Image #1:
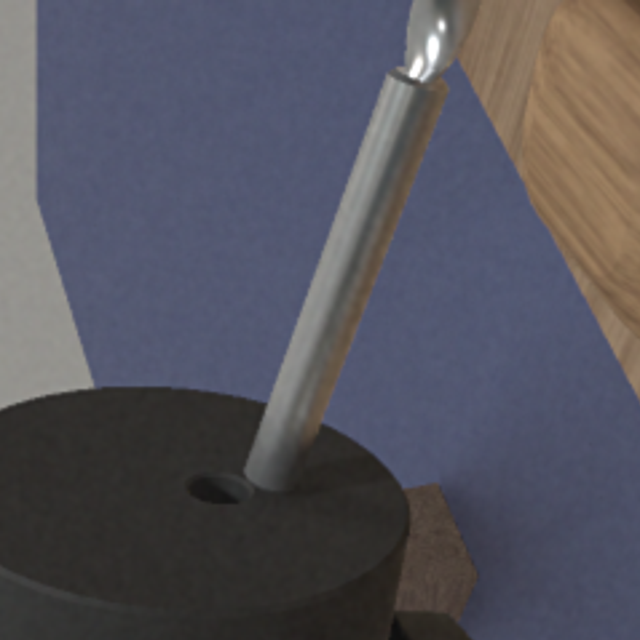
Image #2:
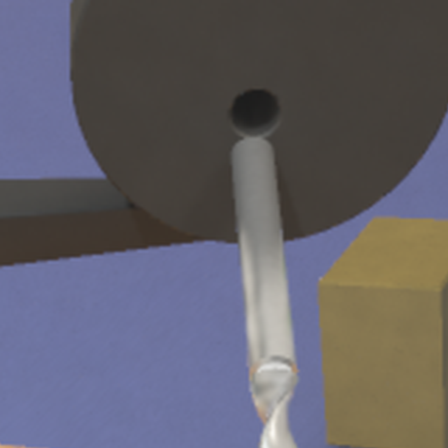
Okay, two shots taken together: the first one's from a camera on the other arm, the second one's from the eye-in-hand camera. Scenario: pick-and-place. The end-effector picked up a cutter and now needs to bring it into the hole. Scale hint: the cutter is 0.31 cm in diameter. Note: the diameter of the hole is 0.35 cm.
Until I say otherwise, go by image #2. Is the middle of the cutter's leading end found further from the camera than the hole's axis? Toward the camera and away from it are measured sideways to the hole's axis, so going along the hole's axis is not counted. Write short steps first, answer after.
Image #2: leading end at [252, 152], hole at [255, 113]
Image #1: leading end at [268, 482], hole at [219, 487]
Let g be the gap along the axis, d the offset away from image #2's camera, and s the offset to the right in image #2
s ≈ -0.8 mm
In image #2 it looks 2.6 mm out along the axis: 0.42 g + 0.91 d + 0.01 s = 2.6
In image #1 it looks 0.6 mm out along the axis: 0.89 g + 0.2 d + 0.42 s = 0.6
Solving: g = 0.5 mm, d = 2.7 mm
Answer: Yes
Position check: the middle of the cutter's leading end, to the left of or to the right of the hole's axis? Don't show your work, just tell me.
Left
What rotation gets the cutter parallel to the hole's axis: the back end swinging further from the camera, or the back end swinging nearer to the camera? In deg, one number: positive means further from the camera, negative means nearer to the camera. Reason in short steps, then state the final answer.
If it were straight, the cutter would be seen about 26° from end-on
It's seen about 37° from end-on
Its back end leans 37 - 26 = 11° further from the camera, so its leading end points nearer to the camera
Answer: -11
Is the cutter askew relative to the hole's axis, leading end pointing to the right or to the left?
Right
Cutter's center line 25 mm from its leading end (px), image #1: [435, 35]
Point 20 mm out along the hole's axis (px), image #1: [261, 134]
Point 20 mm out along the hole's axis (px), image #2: [282, 250]
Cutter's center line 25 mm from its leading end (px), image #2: [275, 398]
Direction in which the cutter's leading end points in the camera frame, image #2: [0.01, -0.77, 0.63]
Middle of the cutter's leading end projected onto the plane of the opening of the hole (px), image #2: [251, 149]
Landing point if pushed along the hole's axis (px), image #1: [267, 488]
